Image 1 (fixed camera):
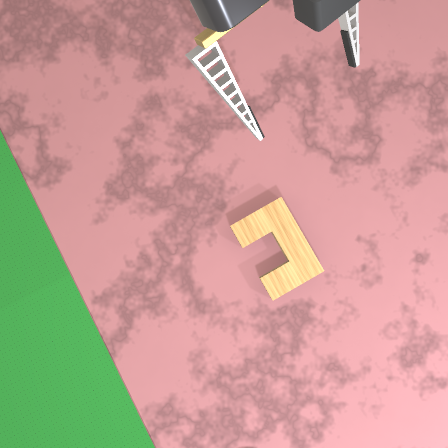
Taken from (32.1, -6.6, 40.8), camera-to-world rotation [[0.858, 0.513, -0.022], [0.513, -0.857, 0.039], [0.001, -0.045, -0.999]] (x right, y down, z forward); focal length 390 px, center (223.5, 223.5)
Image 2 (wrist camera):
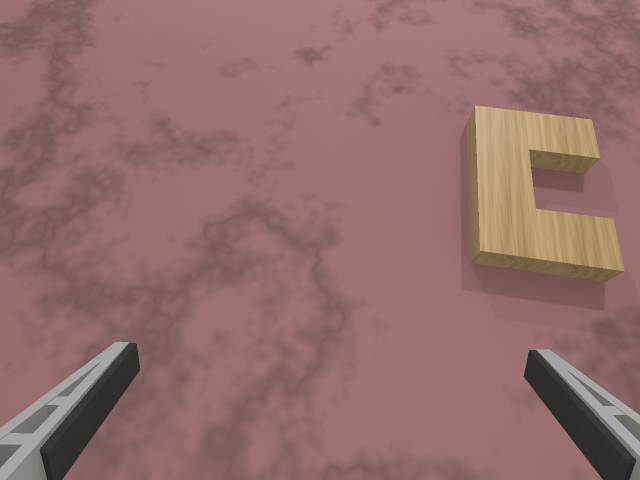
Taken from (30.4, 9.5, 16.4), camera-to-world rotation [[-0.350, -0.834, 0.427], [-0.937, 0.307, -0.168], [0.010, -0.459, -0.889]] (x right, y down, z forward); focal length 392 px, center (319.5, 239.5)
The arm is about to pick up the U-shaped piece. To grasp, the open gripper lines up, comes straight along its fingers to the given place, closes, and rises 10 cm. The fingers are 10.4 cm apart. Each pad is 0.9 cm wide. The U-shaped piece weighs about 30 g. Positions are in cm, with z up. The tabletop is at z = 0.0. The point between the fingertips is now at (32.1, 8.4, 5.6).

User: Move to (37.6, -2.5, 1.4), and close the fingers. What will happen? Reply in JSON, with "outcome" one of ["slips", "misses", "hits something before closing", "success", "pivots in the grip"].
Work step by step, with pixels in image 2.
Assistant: Open fingertips: (393, 177) and (614, 181)
Their height above the table: 1.4 cm
Way in: clear.
The fingers overlap it by 0.2 cm from their tips.
Width at the pads: 2.5 cm
Once gripped, the pads press on it about 10° from head-on.
Weight: about 30 g
Center of mass: (526, 185)
The pads can hold that.
Answer: {"outcome": "success"}

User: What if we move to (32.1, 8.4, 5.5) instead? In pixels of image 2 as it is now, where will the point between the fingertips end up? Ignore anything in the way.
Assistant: (332, 359)

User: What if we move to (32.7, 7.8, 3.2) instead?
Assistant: (341, 347)

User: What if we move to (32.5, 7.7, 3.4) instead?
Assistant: (347, 351)

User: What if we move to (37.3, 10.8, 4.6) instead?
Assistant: (210, 242)

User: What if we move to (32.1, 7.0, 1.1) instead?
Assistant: (362, 368)

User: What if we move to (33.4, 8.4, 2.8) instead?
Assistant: (316, 339)

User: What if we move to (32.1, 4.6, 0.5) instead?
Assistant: (417, 348)

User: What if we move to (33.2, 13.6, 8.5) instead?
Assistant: (68, 371)
